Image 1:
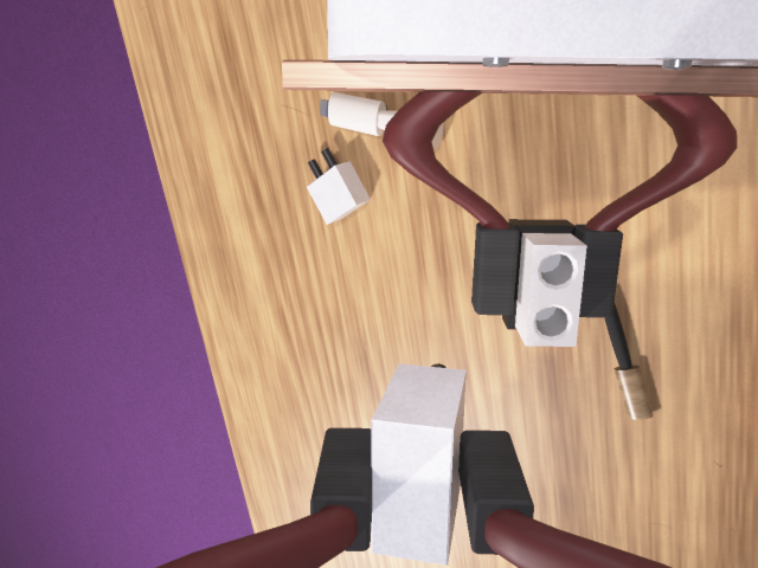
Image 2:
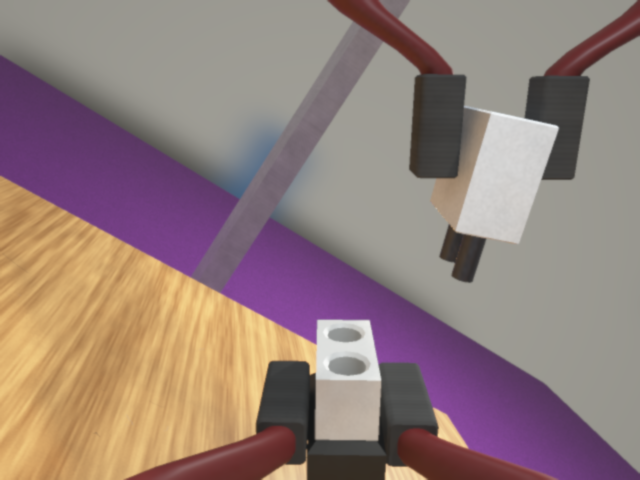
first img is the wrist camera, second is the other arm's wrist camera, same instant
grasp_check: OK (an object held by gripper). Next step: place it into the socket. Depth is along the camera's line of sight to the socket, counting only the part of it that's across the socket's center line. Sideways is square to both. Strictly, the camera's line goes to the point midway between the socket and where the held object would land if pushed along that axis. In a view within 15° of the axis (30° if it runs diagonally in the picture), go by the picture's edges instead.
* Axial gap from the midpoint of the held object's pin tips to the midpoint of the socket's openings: 9.0 mm
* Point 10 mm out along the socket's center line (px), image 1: [567, 312]
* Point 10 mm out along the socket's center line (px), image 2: [347, 299]
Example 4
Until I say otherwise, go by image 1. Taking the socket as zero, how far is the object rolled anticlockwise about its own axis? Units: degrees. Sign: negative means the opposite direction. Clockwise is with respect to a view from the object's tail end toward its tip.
0
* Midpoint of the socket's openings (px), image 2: [345, 346]
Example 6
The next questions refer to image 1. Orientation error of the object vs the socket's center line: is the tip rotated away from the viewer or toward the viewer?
Away
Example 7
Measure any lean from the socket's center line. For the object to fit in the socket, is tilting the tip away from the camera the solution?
No
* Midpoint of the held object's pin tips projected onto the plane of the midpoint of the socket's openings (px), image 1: [435, 381]
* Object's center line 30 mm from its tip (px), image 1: [415, 478]
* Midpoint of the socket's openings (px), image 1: [555, 297]
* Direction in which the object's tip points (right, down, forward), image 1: [0.22, -0.26, 0.94]
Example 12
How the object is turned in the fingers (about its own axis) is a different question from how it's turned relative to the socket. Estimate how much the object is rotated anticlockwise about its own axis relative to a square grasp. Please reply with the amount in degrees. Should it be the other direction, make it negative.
0
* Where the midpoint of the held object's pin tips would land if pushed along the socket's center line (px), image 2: [451, 304]
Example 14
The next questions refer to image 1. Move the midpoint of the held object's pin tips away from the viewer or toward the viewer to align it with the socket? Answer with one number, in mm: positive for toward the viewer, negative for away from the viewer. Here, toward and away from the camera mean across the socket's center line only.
+8.6
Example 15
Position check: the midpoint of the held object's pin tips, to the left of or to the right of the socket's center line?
Left
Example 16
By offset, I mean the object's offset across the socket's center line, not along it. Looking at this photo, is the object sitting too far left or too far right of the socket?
It's sitting too far left.
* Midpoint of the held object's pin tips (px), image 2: [455, 268]
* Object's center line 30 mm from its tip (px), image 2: [495, 137]
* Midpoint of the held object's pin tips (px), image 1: [437, 399]
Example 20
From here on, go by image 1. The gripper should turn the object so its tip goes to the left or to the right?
So the tip goes to the left.
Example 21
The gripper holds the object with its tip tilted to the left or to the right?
The tip is tilted to the right.
